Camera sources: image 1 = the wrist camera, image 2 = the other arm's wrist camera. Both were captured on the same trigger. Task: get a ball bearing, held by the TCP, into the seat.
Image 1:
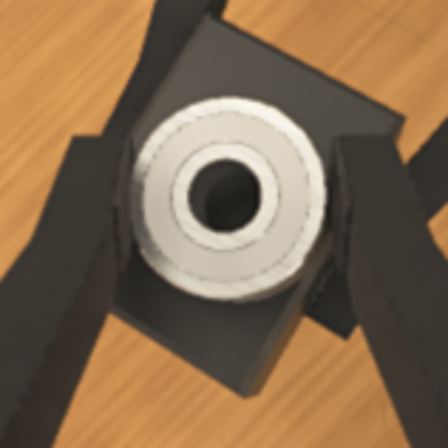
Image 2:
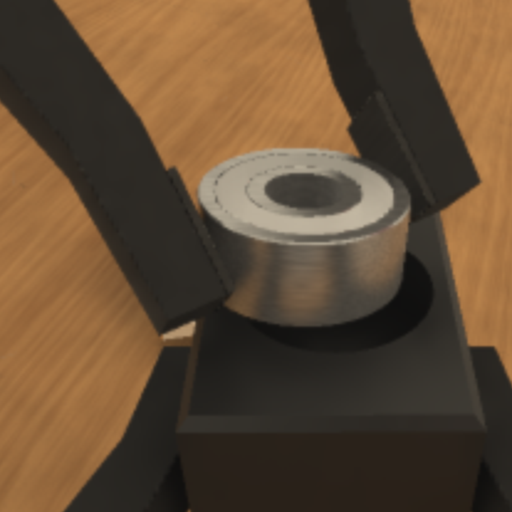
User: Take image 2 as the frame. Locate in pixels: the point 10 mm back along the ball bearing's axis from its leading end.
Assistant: [303, 215]

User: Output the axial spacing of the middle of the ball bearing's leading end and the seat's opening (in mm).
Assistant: 4.0 mm

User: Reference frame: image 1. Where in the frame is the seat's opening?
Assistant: [215, 197]

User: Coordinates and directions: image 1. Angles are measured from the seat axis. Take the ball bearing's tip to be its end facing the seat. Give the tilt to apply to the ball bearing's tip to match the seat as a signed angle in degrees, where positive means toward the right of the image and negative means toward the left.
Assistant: -5.0°

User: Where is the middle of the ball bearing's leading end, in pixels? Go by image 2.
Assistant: [301, 268]

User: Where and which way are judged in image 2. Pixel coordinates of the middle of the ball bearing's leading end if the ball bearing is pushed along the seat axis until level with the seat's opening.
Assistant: [302, 286]

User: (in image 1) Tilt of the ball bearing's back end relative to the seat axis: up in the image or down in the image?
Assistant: down

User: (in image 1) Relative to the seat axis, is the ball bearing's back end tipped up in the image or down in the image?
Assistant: down

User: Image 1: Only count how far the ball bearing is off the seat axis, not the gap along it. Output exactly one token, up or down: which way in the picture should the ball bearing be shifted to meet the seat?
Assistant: up

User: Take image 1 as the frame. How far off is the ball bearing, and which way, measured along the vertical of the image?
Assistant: 2.8 mm toward the bottom

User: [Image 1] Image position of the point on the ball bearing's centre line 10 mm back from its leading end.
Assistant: [229, 199]

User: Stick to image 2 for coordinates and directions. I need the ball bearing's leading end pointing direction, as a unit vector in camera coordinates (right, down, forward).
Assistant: [-0.05, 0.80, 0.59]

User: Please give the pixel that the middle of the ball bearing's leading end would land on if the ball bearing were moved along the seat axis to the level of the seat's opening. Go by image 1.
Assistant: [240, 211]

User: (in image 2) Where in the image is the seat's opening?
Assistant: [334, 286]

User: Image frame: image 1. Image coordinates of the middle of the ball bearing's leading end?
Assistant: [239, 207]

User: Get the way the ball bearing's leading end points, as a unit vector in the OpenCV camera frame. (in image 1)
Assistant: [0.19, 0.22, 0.96]

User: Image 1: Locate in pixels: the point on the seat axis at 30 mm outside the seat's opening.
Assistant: [194, 159]

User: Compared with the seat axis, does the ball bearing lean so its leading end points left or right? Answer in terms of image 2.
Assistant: left

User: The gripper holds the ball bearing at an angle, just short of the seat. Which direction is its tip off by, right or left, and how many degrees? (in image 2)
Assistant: Left, 2.9 degrees
